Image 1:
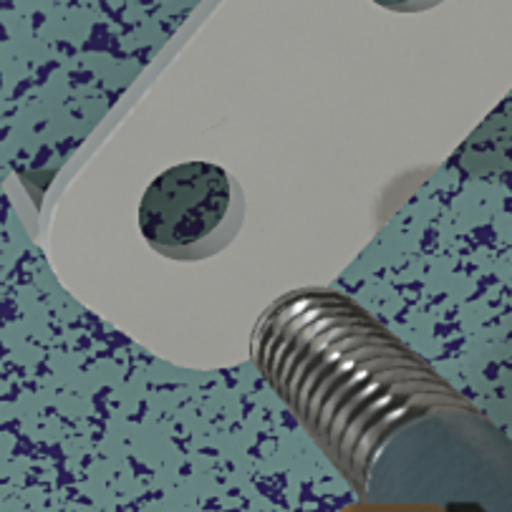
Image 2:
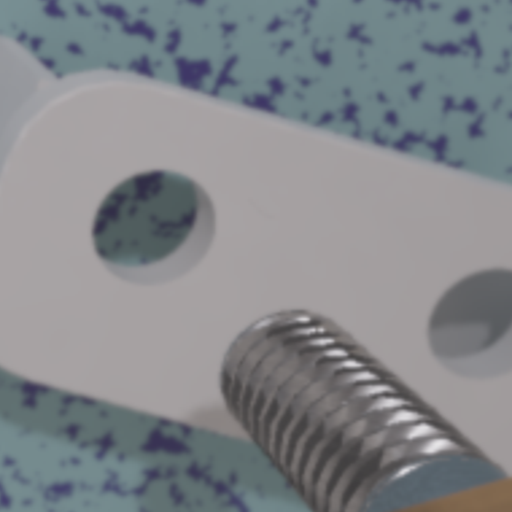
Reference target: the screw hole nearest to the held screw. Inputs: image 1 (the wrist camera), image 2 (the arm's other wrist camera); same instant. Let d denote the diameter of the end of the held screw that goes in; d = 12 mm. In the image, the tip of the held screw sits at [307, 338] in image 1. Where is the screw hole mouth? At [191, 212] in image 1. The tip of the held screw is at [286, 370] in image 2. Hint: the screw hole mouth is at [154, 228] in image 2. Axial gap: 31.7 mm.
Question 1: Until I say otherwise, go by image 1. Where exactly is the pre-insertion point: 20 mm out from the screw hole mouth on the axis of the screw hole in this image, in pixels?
[259, 281]

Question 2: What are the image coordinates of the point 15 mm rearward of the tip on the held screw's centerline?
[390, 425]

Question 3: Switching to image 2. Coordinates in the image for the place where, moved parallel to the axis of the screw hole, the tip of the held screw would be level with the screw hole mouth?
[149, 228]

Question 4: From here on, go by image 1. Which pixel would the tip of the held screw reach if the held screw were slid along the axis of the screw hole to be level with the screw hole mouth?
[190, 215]

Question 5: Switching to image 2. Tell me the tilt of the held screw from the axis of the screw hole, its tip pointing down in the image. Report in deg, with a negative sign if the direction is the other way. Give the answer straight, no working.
0
